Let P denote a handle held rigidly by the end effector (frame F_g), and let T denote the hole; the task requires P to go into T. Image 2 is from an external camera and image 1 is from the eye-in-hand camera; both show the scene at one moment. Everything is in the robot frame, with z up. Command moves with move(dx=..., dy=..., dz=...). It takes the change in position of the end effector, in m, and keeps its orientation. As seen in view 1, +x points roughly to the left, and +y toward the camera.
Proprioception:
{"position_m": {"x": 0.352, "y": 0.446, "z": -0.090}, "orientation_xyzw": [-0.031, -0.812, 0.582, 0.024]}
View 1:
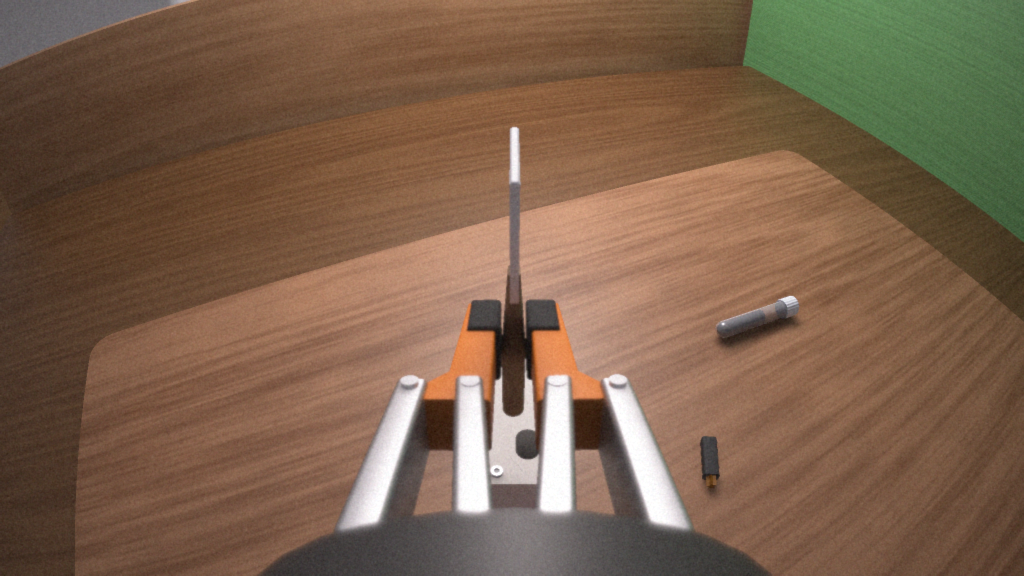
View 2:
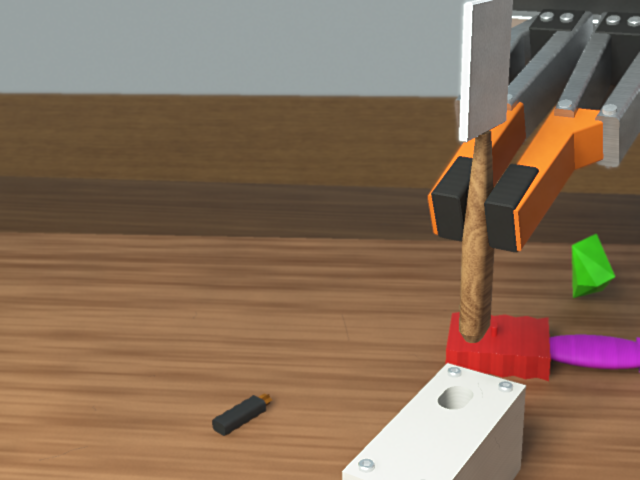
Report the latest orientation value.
[-0.031, -0.812, 0.582, 0.024]

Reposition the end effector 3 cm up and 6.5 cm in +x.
move(dx=0.065, dy=0.000, dz=0.030)
